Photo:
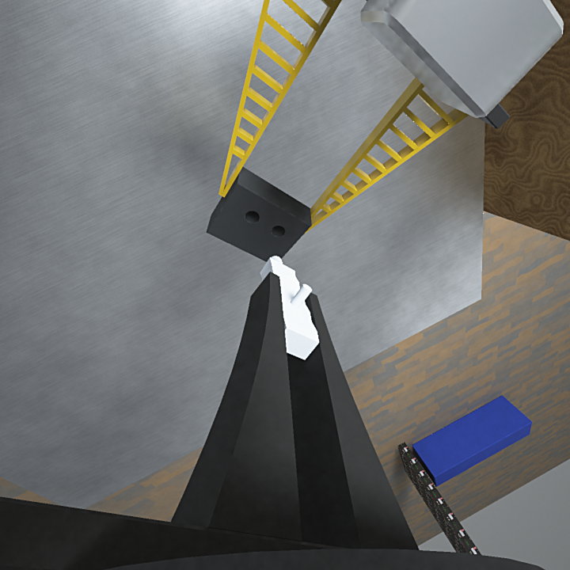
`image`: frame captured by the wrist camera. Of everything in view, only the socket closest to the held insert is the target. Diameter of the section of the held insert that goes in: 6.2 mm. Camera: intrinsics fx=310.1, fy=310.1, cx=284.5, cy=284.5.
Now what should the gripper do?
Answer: Swing the held insert's tail end 7 degrees left and 18 degrees away from the camera, pivoting on its leading end. Move the held insert 1 mm right and 1 mm away from the camera. Then push it straight in.
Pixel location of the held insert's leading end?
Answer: (274, 262)
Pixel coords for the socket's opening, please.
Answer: (278, 231)
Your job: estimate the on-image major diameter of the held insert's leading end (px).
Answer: 14
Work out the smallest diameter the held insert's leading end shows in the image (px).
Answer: 12
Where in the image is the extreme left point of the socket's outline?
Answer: (271, 231)
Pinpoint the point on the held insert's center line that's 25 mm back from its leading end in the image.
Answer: (281, 289)
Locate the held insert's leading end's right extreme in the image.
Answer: (281, 261)
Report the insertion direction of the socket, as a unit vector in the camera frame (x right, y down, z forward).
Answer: [0.00, -0.73, 0.68]
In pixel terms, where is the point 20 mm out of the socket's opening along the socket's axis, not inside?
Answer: (277, 257)
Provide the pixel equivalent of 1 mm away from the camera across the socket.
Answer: 1.6
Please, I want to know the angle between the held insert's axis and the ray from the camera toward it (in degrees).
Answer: 25
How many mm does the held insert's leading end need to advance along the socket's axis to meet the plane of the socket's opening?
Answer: 24 mm
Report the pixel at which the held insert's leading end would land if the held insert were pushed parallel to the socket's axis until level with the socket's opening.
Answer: (275, 229)
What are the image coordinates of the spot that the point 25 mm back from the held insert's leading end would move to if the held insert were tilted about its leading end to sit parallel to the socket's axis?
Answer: (273, 304)
